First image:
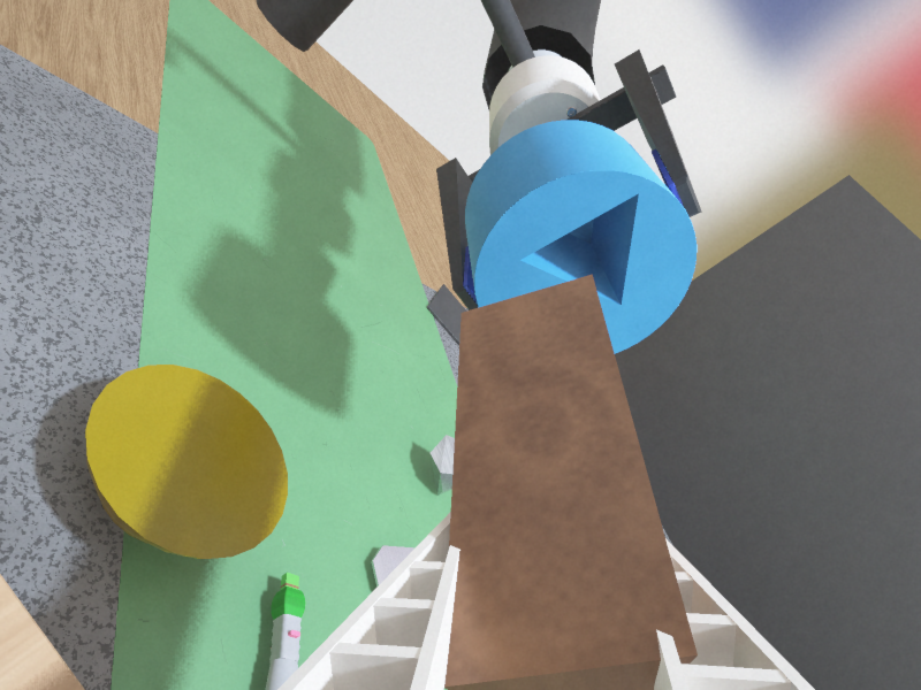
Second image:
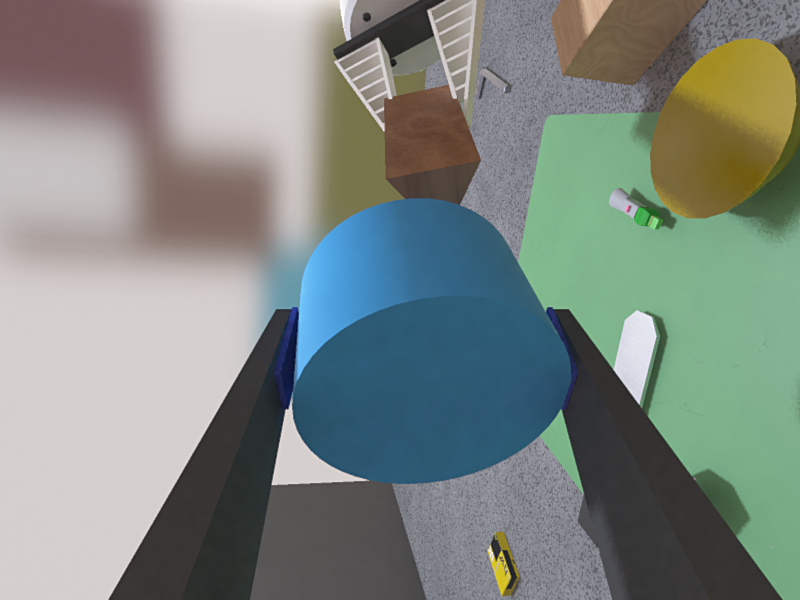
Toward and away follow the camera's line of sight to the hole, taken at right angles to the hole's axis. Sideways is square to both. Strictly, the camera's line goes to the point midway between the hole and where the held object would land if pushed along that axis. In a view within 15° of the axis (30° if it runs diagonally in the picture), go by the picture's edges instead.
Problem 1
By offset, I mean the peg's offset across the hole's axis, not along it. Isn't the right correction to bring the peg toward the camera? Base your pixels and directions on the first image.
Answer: No

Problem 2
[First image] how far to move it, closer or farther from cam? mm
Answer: farther, 11.0 mm

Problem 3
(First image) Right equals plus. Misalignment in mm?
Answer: -24.1 mm

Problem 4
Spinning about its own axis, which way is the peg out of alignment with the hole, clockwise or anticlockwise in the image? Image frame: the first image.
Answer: It's out clockwise.

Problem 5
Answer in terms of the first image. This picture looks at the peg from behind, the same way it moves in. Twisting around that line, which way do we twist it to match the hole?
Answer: Counterclockwise.

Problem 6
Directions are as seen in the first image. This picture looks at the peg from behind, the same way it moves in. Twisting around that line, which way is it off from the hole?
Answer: Clockwise.

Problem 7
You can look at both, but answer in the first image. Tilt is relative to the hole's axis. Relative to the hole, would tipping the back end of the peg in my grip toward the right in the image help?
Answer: Yes
